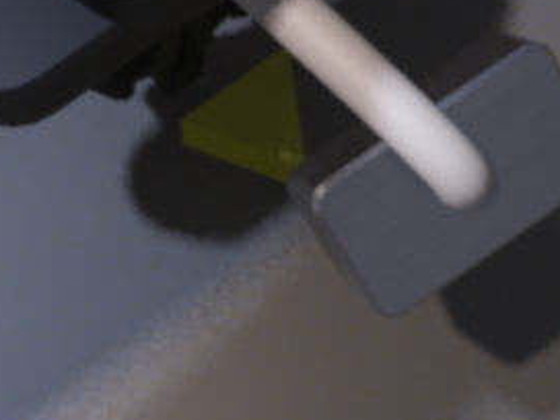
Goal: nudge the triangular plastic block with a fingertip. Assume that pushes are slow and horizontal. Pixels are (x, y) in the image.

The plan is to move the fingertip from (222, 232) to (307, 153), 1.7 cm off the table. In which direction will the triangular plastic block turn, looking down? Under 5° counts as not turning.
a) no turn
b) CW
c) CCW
c
